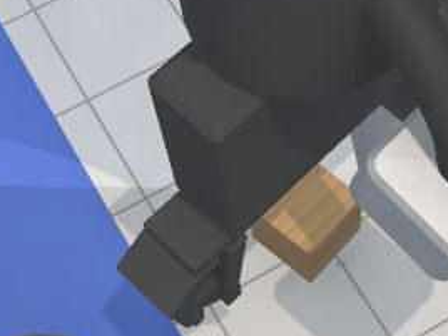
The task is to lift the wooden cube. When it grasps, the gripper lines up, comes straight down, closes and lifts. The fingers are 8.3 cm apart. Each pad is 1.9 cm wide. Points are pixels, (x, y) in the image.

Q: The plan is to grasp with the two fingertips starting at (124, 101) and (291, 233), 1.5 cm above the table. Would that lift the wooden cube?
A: No.
